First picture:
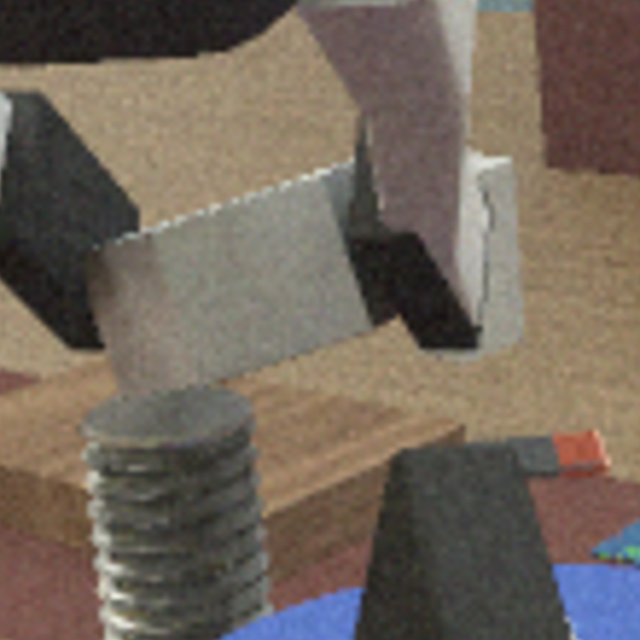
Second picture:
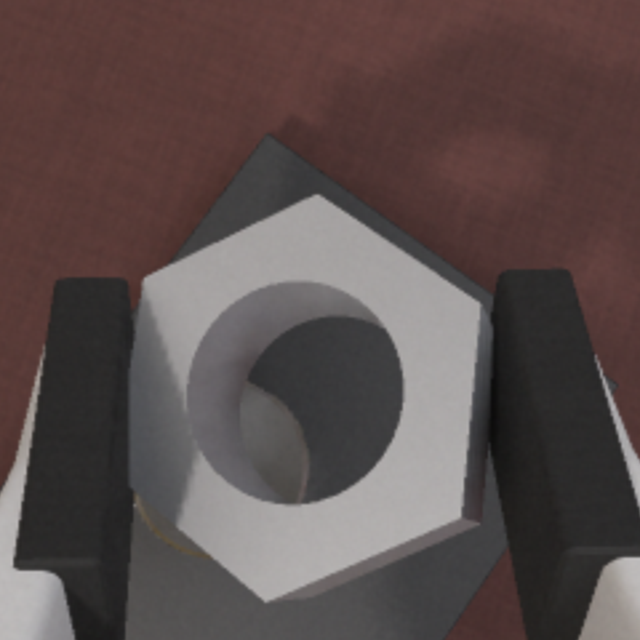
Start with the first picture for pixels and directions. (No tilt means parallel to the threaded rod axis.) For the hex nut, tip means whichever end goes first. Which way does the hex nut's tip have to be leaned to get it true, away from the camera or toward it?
Away
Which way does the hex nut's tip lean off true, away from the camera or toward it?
Toward
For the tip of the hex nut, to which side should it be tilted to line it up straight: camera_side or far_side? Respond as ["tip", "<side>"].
["tip", "far_side"]
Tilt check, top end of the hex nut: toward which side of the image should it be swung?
Right
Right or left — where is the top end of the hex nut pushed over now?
It is pushed over to the left.
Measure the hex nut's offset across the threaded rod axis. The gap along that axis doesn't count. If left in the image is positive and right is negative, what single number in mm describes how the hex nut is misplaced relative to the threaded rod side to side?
-16.0 mm
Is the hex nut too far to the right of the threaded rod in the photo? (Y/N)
Y
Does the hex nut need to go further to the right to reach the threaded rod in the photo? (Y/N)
N
